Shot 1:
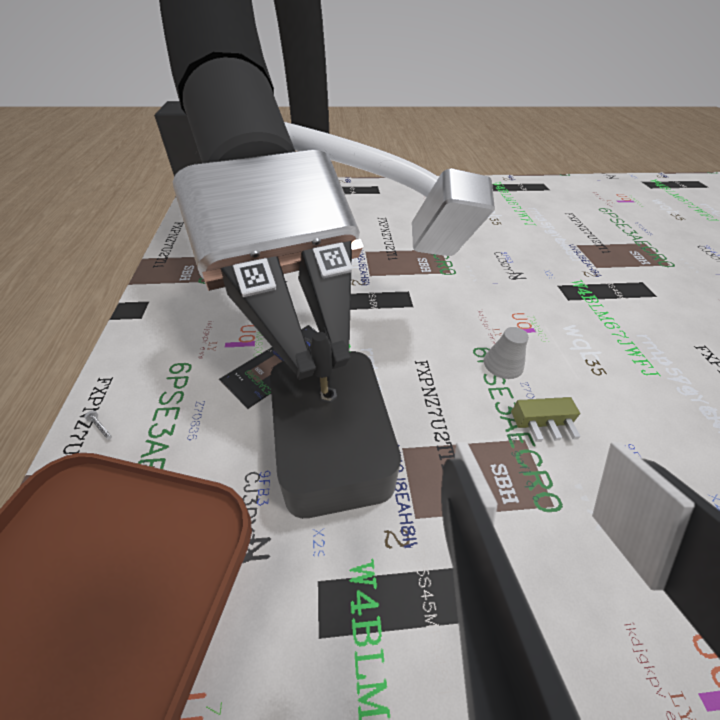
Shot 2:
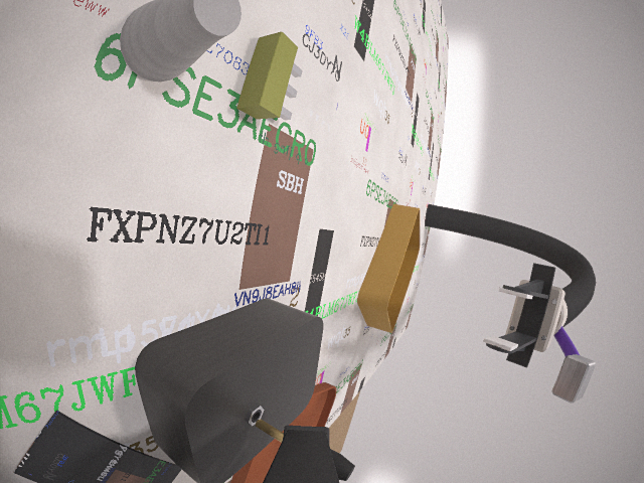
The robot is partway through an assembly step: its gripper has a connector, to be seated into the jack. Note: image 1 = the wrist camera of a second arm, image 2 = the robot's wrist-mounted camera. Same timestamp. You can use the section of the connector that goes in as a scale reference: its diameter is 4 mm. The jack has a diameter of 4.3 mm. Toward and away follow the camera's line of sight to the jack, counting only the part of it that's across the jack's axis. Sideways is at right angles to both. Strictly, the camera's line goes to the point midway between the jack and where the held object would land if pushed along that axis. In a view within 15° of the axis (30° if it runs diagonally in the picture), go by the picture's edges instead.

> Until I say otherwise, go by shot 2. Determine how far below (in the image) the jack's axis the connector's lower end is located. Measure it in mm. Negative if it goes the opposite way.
2.0
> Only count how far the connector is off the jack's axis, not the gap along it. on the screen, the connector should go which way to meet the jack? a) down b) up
b
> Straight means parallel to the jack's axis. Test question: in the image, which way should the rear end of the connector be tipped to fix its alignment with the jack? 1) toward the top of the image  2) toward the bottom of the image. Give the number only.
1
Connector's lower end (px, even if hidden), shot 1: (324, 391)
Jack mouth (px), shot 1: (328, 393)
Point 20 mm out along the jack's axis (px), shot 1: (327, 371)
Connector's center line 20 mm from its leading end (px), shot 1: (322, 368)
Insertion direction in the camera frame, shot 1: [-0.02, 0.68, 0.73]
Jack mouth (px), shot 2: (256, 416)
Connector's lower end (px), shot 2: (257, 422)
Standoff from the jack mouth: 1.4 mm
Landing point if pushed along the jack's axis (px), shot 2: (254, 420)
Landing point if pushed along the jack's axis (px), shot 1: (324, 393)
